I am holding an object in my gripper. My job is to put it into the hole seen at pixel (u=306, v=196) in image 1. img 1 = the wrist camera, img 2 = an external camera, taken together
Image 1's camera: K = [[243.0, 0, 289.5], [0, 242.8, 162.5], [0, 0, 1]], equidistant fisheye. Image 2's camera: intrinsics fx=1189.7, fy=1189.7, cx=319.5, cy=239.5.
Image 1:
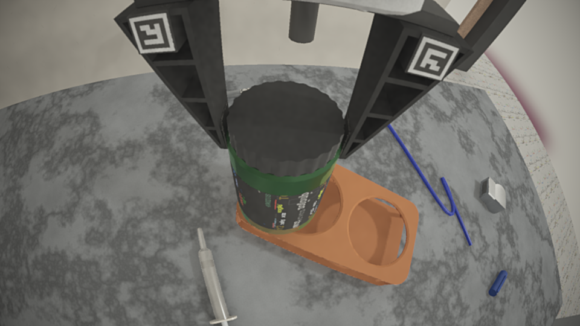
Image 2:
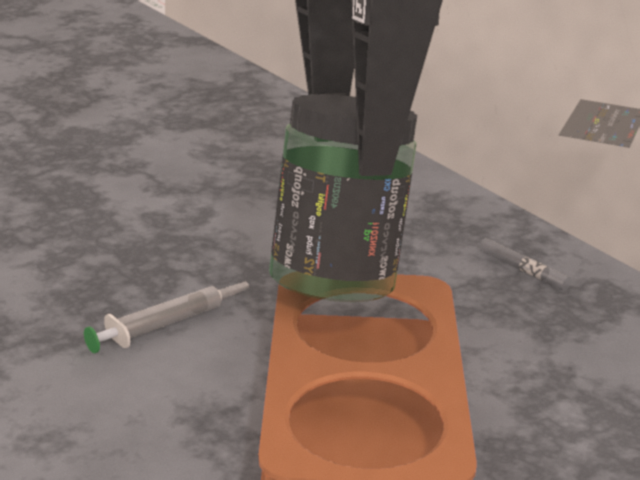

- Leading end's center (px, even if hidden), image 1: (278, 197)
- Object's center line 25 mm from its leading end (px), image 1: (279, 181)
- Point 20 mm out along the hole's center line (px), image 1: (313, 187)
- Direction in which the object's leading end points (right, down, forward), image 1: [-0.09, 0.59, 0.80]
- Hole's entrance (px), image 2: (365, 322)
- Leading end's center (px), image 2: (331, 280)
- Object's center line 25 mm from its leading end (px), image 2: (338, 234)
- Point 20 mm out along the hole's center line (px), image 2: (367, 288)
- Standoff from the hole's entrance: 10.9 mm
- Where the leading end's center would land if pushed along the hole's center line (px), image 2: (331, 299)
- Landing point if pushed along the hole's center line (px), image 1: (276, 201)
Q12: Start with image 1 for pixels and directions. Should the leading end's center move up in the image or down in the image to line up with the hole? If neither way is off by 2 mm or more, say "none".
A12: Up
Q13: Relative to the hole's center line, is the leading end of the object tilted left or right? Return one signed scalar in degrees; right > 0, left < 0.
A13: 8
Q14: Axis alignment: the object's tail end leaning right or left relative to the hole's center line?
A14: Left
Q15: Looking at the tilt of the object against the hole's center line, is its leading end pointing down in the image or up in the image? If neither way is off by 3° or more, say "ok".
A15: Down
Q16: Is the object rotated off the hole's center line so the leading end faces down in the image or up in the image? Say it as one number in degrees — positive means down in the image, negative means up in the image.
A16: 9
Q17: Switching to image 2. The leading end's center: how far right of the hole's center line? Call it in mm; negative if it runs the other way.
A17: -17.9
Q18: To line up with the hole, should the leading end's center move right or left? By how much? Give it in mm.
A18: 17.9 mm right
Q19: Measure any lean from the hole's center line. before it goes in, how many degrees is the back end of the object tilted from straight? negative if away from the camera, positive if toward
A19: -11°
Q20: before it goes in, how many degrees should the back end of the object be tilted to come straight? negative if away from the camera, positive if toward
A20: +11°
